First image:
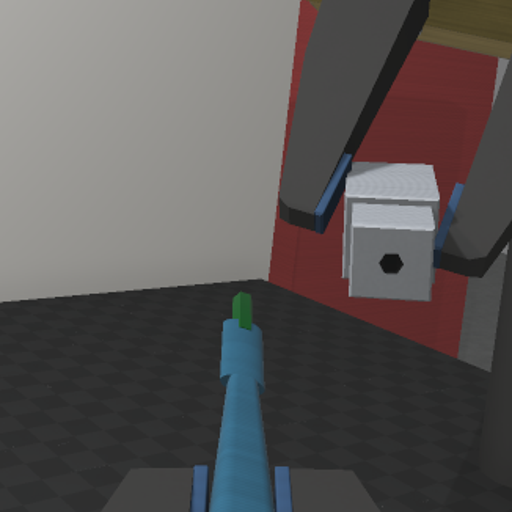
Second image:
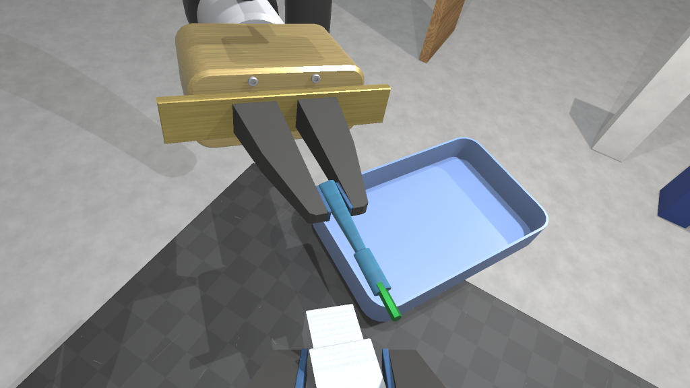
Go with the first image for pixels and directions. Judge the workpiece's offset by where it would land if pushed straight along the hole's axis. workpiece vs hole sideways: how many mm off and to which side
24.1 mm, left
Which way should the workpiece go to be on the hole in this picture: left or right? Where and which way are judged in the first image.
right
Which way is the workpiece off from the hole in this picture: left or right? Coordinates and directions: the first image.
left
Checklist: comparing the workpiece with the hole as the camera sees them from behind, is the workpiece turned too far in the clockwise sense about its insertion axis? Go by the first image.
Yes
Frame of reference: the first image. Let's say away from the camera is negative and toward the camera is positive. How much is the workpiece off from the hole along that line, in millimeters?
-11.2 mm
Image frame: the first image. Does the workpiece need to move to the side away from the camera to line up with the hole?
No
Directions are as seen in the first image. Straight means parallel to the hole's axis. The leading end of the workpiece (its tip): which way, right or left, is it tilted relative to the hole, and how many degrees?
Left, 8°
